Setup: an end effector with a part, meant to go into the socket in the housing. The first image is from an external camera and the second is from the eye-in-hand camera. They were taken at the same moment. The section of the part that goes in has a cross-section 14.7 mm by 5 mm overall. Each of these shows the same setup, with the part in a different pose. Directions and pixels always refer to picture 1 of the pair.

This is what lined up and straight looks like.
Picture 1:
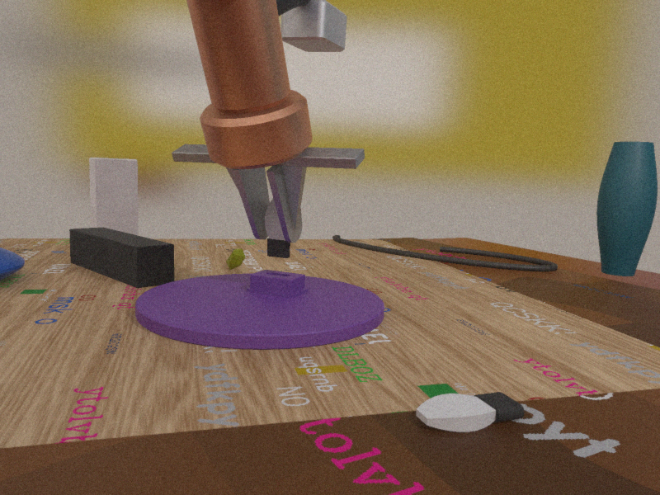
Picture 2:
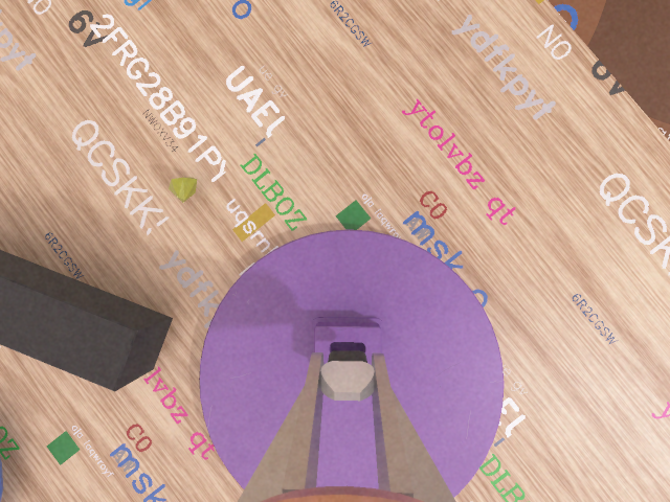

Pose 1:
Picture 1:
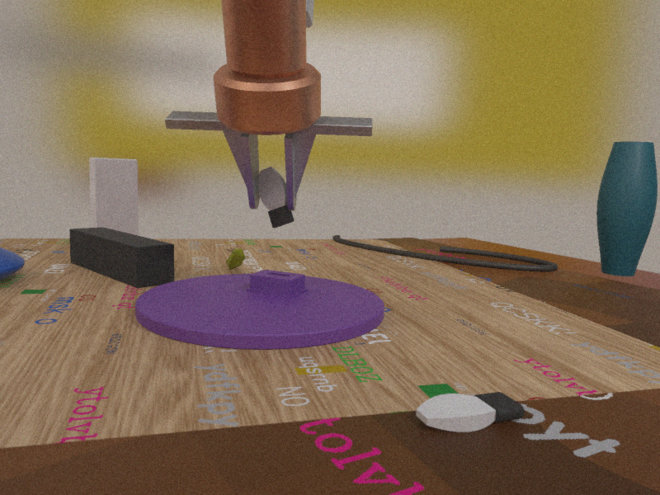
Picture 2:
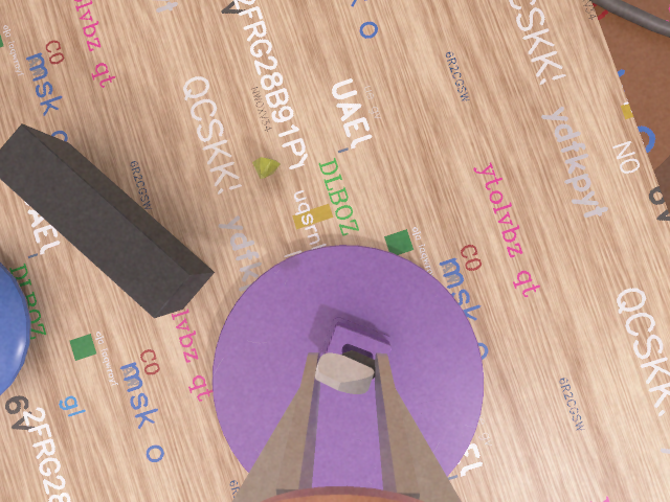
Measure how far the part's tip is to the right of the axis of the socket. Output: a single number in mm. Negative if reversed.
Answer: 3
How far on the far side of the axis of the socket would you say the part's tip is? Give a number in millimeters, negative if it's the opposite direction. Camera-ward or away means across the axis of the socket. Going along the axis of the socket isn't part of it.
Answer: 5
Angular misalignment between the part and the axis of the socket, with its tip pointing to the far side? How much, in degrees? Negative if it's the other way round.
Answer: -11.4
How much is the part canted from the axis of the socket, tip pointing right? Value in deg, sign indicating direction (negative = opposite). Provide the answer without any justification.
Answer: 18.6
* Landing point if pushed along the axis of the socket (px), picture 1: (282, 272)
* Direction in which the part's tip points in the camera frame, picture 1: [0.30, 0.96, -0.02]

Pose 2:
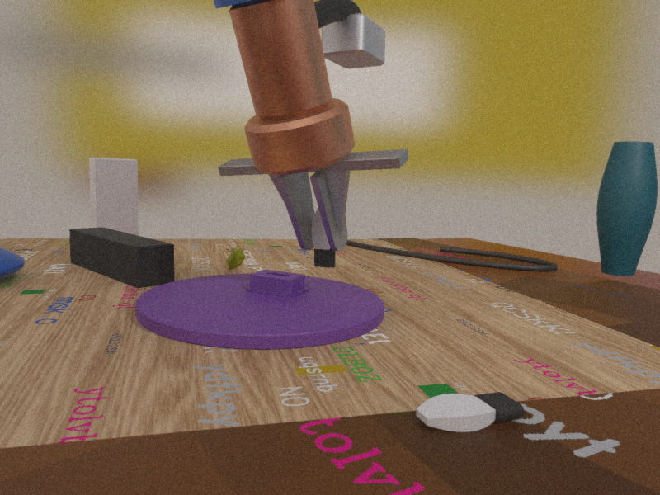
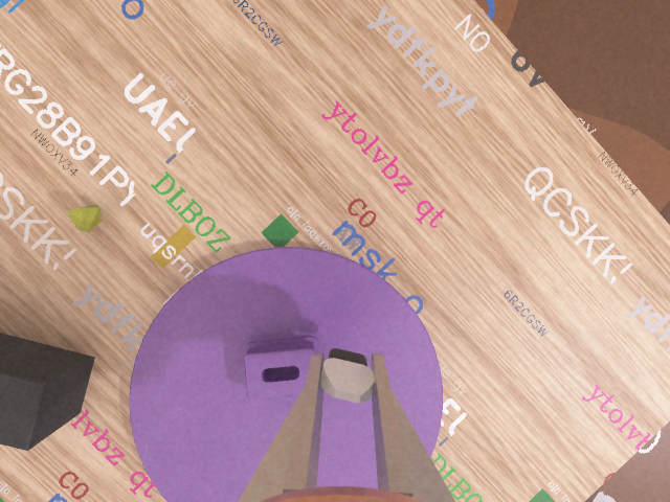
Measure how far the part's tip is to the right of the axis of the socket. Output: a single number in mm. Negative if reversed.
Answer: 28
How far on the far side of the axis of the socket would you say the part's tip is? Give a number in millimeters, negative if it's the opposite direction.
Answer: -6
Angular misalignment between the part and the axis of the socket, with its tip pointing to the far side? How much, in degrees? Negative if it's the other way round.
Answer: -4.9
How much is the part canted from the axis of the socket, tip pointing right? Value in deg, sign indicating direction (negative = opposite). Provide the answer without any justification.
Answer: 2.1
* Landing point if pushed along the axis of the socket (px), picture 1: (324, 277)
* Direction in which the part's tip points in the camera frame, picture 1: [0.00, 1.00, 0.06]

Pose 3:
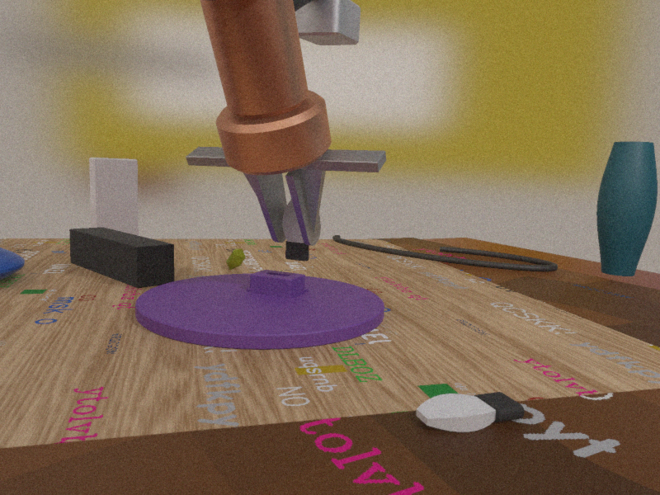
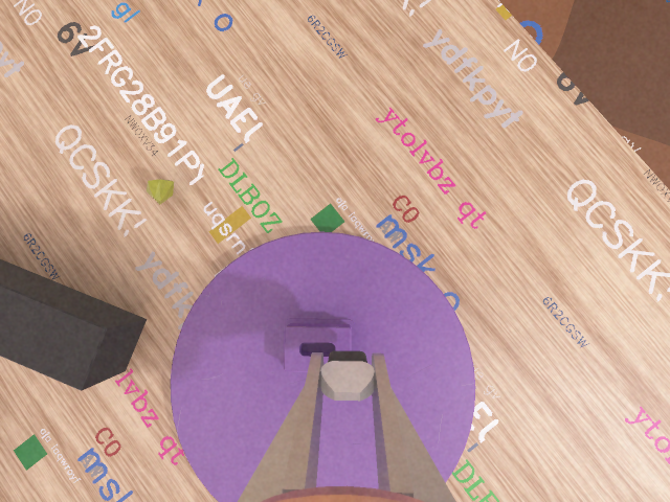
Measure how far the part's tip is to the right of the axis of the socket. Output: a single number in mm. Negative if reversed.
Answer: 11
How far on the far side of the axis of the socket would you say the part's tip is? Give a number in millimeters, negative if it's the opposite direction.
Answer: -6
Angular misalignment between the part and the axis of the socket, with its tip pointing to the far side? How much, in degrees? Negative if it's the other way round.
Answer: 2.3
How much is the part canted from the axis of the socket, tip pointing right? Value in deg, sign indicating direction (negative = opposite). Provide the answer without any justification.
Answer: 1.5
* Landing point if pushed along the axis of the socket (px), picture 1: (296, 276)
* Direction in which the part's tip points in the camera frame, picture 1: [-0.02, 0.98, 0.19]

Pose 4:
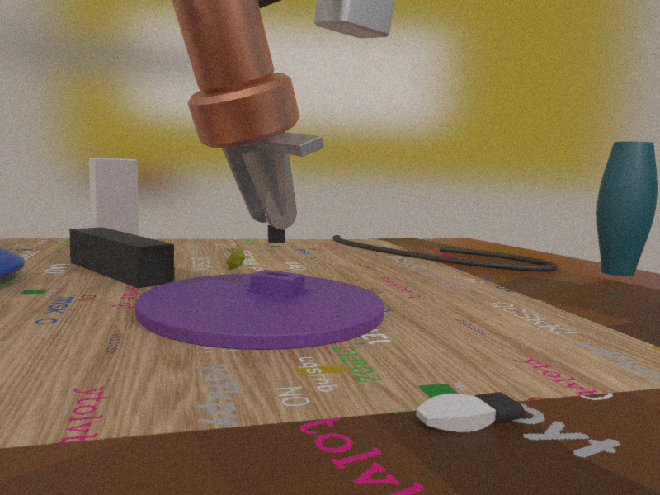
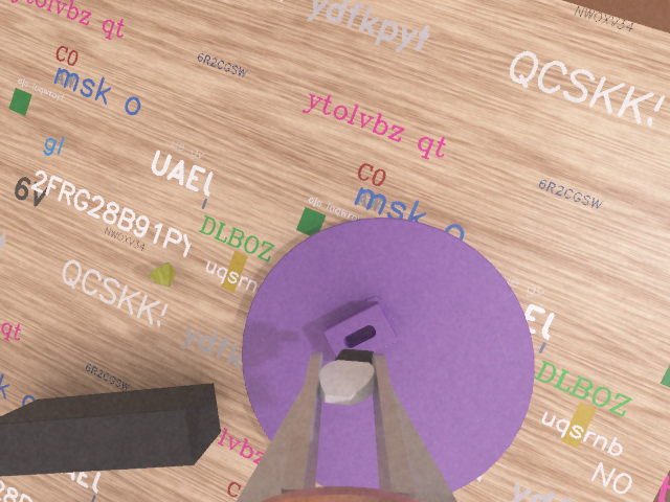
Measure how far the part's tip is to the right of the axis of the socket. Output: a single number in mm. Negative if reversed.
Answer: -1
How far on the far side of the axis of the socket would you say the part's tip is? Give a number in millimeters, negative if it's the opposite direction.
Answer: -1
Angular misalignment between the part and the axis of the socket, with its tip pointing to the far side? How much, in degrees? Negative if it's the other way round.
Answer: -5.1
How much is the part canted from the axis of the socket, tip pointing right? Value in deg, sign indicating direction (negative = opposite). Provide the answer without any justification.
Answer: 3.6
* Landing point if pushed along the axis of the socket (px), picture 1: (275, 274)
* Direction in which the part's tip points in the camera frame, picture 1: [0.03, 1.00, 0.06]

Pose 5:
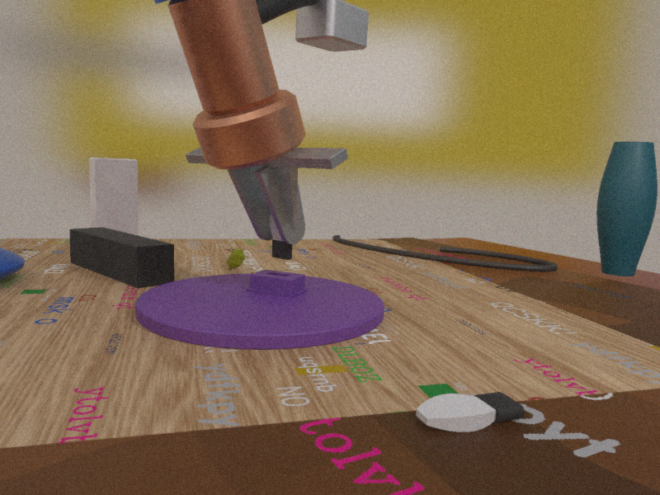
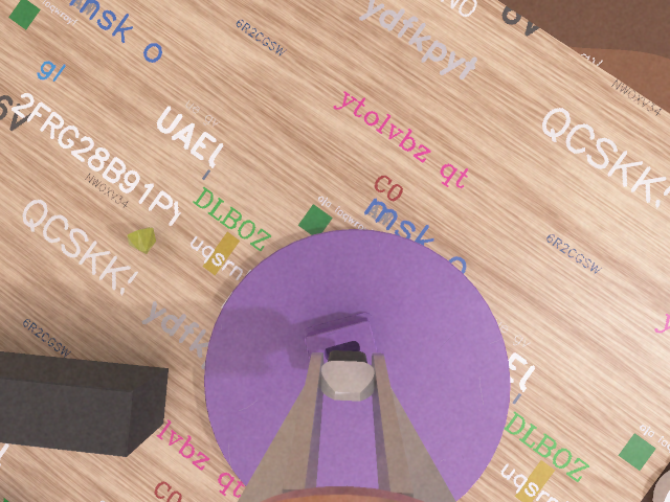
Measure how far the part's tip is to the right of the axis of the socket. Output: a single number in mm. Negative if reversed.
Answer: 2
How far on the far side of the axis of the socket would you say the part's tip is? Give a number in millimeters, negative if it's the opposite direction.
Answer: -1
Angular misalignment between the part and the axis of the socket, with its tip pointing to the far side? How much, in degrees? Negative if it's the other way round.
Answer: 0.0
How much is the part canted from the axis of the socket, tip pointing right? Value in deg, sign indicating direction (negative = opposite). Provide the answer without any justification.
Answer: 0.0
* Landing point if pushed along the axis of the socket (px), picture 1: (281, 274)
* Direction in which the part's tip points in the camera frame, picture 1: [-0.04, 0.99, 0.15]
